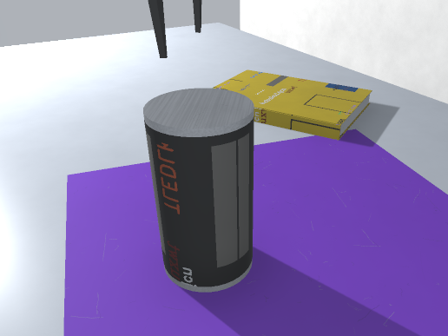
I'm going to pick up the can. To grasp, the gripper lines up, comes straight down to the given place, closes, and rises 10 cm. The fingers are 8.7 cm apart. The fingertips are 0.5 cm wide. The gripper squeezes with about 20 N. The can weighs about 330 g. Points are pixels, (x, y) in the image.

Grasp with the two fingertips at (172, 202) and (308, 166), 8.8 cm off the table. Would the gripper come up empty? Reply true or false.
true
